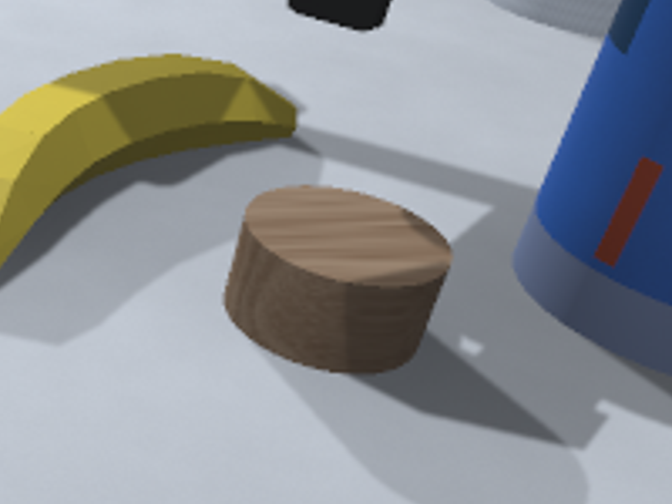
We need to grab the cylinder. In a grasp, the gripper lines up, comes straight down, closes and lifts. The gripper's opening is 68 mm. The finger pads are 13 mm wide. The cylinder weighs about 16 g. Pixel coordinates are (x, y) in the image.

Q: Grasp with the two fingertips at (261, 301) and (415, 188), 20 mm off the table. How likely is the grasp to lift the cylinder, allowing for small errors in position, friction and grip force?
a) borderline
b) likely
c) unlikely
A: a
